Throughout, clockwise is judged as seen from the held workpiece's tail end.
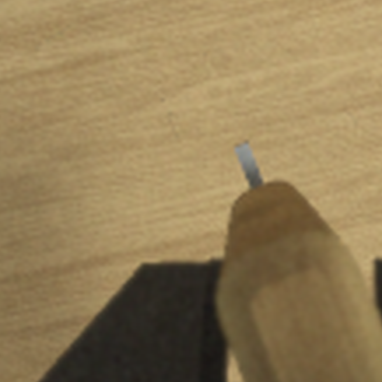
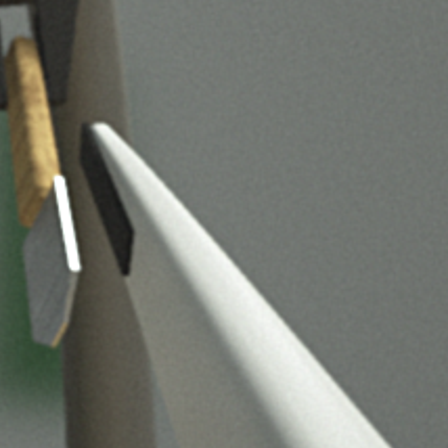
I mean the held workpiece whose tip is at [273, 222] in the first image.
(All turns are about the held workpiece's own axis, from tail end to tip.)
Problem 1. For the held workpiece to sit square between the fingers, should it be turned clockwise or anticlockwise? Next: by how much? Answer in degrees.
22° clockwise
